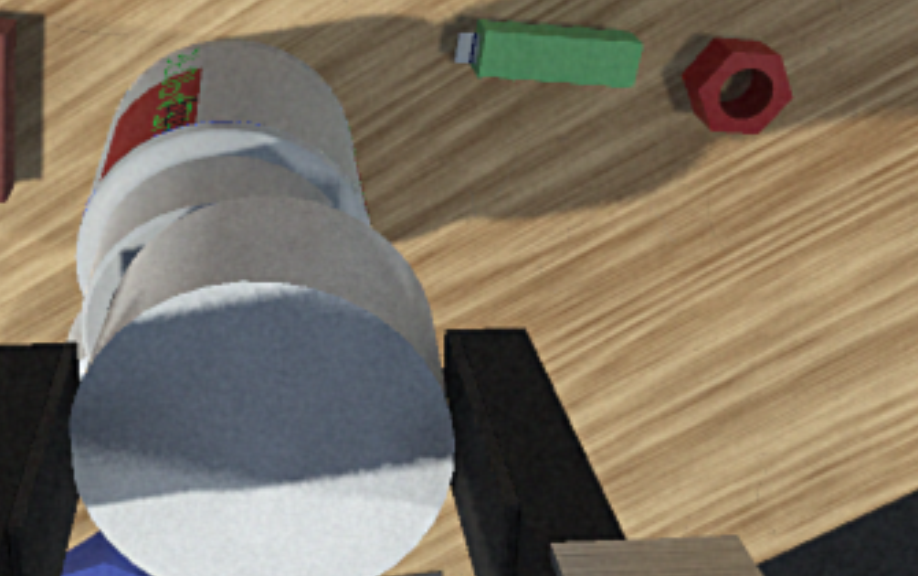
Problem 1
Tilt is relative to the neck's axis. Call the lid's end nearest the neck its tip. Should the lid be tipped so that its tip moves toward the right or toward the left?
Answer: Its tip should move toward the left.
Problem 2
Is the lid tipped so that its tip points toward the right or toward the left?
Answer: Its tip points toward the right.
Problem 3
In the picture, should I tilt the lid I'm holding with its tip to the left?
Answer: Yes
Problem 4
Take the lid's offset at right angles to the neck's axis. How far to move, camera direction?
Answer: 2.1 mm away from the camera.
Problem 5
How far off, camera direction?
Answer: 2.1 mm too close to the camera.
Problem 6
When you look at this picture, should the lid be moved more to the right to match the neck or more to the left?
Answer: left
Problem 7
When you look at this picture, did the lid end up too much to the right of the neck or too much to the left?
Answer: right
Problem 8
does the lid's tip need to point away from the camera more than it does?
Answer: no
